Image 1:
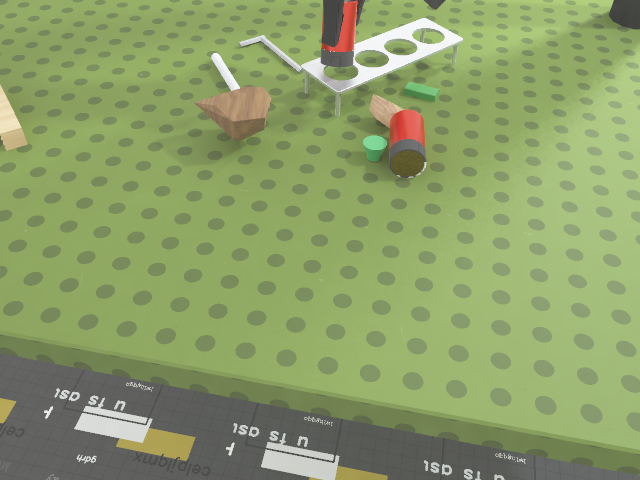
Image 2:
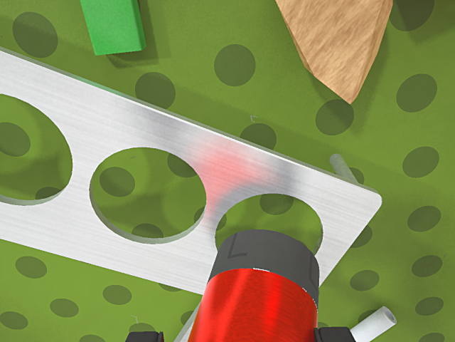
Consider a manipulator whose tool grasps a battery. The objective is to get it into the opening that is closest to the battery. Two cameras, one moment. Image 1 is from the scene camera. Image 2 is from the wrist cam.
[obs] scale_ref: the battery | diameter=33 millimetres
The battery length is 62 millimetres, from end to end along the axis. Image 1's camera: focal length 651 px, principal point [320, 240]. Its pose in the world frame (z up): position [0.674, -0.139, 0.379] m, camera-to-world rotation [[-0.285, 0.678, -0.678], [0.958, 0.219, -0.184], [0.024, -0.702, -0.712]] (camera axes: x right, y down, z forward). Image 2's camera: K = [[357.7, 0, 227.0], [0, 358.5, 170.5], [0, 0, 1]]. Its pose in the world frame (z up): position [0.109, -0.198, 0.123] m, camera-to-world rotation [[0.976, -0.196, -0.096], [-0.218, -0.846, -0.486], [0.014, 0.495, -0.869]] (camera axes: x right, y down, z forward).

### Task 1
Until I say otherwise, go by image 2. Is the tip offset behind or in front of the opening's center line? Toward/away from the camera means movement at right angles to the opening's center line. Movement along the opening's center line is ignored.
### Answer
Behind
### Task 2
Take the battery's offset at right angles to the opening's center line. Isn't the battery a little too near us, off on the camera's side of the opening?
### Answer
No
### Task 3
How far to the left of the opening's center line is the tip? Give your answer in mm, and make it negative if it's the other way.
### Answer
2.0
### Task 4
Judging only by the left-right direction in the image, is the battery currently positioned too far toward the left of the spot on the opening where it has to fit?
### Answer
Yes
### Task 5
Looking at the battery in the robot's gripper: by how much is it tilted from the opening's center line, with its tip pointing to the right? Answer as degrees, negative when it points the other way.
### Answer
15
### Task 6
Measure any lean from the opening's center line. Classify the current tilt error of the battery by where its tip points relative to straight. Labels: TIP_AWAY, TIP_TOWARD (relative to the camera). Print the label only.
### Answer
TIP_TOWARD
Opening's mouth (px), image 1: [341, 70]
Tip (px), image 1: [336, 63]
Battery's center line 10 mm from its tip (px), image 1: [337, 53]
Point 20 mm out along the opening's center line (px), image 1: [341, 52]
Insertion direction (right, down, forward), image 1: [-0.02, 0.70, 0.71]
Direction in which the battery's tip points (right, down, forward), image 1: [-0.04, 0.87, 0.49]
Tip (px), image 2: [267, 265]
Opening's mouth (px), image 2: [268, 238]
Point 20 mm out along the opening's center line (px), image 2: [277, 285]
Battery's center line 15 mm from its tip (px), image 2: [259, 305]
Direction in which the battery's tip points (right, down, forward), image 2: [0.24, -0.58, 0.78]
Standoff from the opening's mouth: 6.5 mm
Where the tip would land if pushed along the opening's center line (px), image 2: [264, 251]
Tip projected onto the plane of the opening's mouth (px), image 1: [336, 68]
